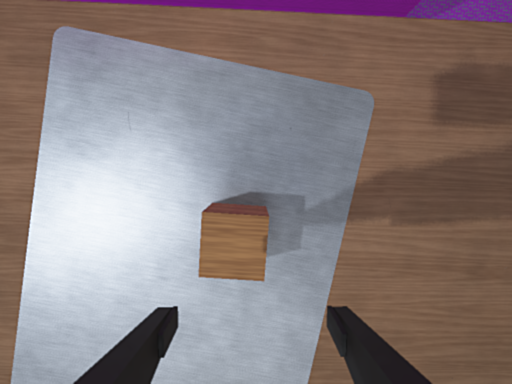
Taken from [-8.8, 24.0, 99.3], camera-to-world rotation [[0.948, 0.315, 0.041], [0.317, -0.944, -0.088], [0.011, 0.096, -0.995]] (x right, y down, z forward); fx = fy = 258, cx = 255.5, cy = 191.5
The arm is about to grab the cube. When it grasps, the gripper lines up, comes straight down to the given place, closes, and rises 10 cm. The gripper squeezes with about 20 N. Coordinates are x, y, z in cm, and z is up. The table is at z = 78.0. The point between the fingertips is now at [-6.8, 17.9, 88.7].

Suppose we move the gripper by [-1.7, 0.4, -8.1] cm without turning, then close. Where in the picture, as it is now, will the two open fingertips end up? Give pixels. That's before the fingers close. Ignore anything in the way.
[189, 242] and [275, 242]

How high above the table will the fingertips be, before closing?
2.6 cm

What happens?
It's held firmly, and lifts cleanly.

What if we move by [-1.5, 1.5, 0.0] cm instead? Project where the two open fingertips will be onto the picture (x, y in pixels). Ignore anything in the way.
[153, 273] and [304, 273]

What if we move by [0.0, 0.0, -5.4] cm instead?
[202, 267] and [302, 267]
